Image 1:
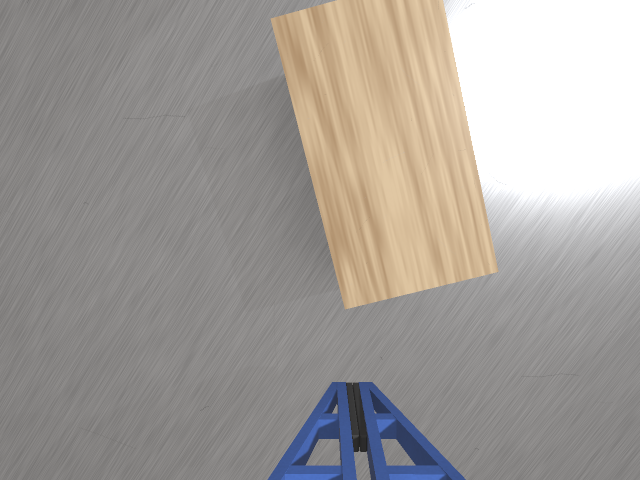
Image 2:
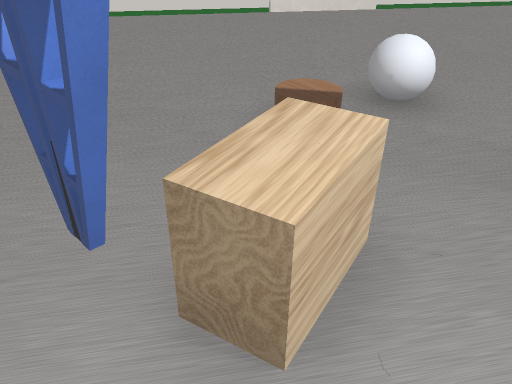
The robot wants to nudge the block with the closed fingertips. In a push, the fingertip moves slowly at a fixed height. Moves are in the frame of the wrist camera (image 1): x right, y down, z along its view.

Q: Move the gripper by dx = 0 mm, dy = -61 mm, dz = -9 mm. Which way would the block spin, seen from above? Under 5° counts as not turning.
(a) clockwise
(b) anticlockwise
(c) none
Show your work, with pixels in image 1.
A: The push goes from [352, 388] to [353, 223].
In image 1, it goes mostly up.
The center of mass is at [375, 155]. Projected to the push's height, it's at [385, 151].
The push's line passes left of the center of mass.
Pushing up, left of the center of mass, turns it clockwise.
Answer: a

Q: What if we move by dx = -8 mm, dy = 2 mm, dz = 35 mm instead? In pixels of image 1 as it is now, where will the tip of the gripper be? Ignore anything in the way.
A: [329, 365]

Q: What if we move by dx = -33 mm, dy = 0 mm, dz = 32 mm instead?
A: [272, 364]

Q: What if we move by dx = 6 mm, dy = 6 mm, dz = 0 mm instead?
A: [369, 405]

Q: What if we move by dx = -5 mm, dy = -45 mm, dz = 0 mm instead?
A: [338, 266]

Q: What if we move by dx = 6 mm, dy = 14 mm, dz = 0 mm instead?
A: [367, 426]

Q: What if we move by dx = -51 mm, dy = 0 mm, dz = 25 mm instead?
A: [228, 368]

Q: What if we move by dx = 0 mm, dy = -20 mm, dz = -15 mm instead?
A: [355, 343]
